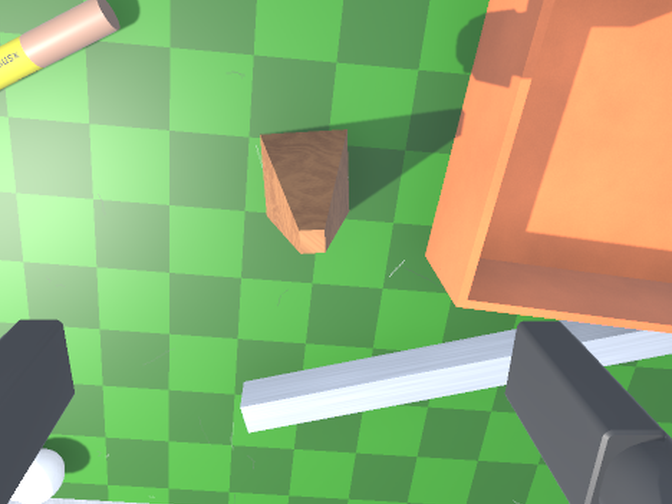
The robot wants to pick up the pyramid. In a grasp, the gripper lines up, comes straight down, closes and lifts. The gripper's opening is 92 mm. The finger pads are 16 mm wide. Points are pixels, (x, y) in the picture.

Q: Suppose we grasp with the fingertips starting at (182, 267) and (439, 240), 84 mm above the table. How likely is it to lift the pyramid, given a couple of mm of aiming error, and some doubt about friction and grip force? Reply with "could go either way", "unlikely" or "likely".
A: could go either way
